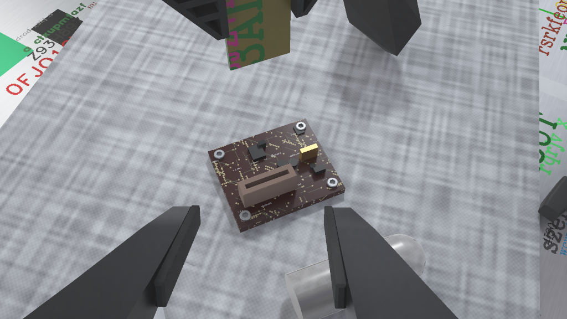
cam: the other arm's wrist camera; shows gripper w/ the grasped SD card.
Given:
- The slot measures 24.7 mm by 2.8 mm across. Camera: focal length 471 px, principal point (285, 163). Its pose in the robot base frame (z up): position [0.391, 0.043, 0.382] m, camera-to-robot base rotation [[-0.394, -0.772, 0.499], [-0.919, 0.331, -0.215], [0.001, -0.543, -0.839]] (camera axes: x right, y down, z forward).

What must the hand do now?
It's lined up and straight, so guide it straight in.
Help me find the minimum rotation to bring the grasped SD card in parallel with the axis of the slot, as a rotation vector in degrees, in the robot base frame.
[0, 0, 0]
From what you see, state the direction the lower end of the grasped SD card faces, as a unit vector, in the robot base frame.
[0.00, 0.00, -1.00]
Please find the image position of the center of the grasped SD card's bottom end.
(259, 60)
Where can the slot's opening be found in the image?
(267, 178)
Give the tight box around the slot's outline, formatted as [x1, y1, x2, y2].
[244, 169, 289, 188]
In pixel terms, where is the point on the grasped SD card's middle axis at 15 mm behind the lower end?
(257, 28)
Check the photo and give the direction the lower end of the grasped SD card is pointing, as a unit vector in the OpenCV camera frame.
[0.00, 0.55, 0.84]
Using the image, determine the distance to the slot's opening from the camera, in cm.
25.1 cm
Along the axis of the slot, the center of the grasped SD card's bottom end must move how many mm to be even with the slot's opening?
87 mm
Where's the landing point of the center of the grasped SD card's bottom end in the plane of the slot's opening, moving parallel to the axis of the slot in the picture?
(267, 179)
